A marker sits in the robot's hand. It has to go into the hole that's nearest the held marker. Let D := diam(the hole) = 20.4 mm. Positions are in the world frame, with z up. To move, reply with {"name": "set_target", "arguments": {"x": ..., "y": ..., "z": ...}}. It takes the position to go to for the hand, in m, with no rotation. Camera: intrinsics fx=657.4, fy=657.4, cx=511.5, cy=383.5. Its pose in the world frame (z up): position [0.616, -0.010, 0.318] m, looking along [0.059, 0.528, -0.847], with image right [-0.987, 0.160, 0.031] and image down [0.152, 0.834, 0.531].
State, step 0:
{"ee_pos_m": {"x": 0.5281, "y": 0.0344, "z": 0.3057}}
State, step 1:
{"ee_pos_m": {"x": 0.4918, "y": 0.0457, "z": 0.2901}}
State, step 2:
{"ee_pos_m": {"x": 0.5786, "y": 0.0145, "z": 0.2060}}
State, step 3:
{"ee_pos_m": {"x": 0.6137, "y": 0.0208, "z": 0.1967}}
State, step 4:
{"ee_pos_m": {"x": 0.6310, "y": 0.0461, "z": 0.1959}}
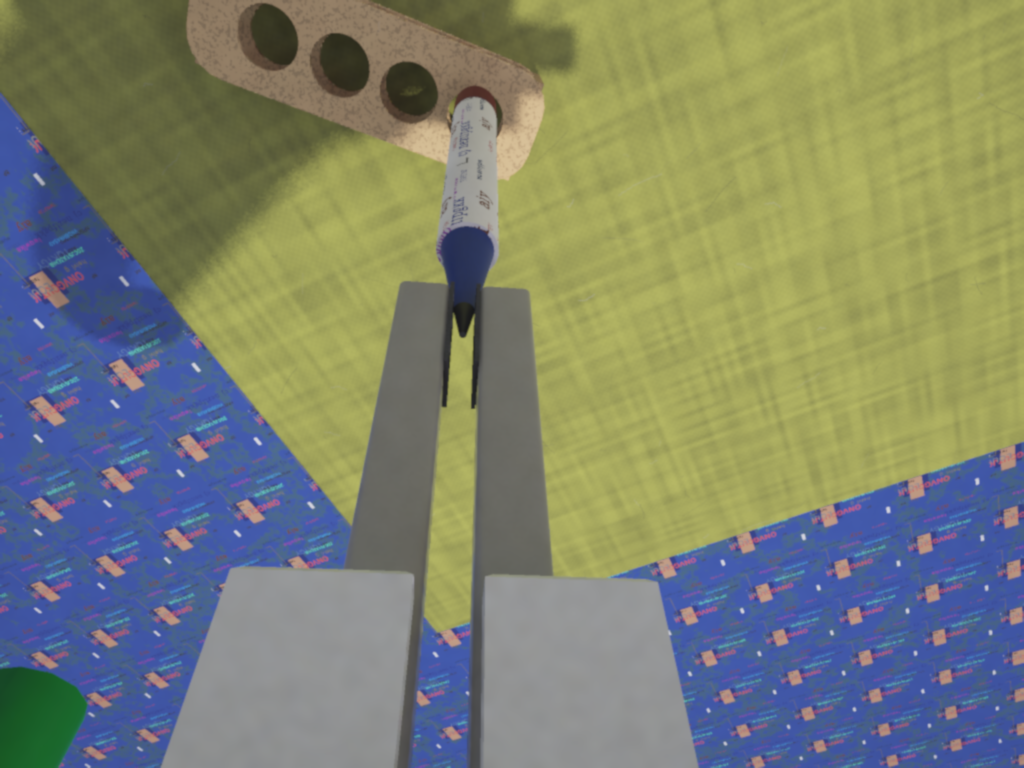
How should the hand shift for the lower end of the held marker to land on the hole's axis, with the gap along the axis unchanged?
{"name": "set_target", "arguments": {"x": 0.6321, "y": 0.0508, "z": 0.1959}}
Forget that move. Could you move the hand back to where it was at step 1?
{"name": "set_target", "arguments": {"x": 0.4918, "y": 0.0457, "z": 0.2901}}
